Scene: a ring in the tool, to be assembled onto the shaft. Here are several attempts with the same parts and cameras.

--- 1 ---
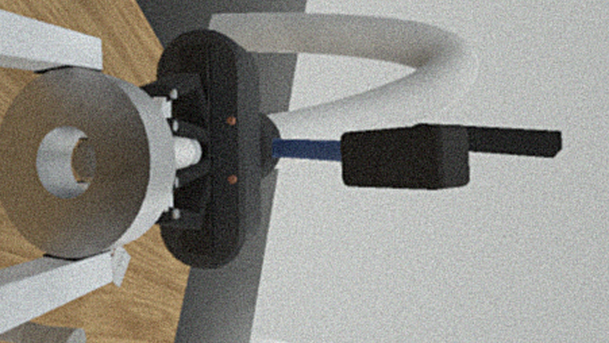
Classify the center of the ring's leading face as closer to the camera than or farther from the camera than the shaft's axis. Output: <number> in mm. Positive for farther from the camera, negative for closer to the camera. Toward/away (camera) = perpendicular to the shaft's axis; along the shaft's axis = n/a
-16.2
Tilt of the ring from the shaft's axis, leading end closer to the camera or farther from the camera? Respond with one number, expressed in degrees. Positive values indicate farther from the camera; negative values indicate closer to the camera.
-1.5
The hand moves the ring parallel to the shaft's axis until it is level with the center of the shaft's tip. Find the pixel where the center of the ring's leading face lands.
[127, 159]

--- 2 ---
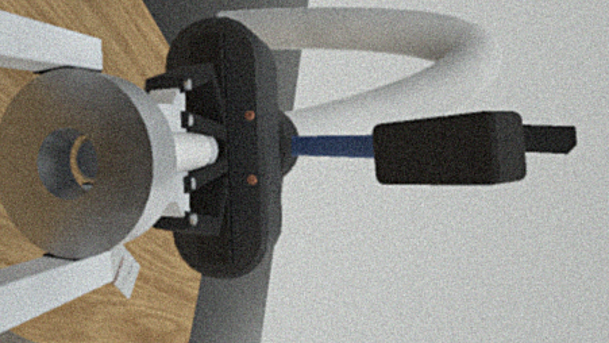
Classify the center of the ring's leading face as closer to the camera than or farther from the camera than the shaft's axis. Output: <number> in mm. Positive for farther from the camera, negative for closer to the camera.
-1.8
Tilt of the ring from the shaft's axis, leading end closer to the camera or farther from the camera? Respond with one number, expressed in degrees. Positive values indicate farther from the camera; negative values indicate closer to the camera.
+0.3
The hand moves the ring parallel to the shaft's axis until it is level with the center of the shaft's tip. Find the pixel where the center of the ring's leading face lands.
[97, 160]

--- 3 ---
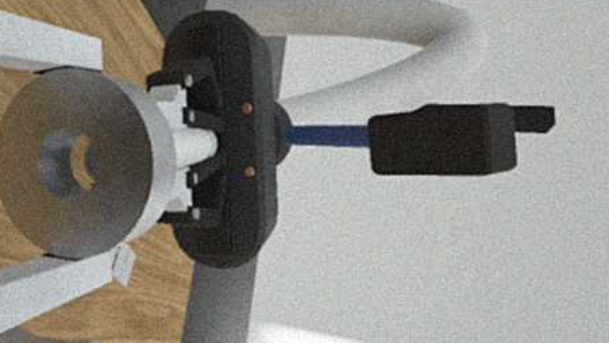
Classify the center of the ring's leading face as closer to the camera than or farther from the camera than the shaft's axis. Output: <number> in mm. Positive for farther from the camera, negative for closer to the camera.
-0.3
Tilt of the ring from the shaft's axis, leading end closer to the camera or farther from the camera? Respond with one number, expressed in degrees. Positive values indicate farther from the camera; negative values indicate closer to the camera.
-1.0
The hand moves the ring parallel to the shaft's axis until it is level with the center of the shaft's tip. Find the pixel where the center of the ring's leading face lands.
[102, 159]
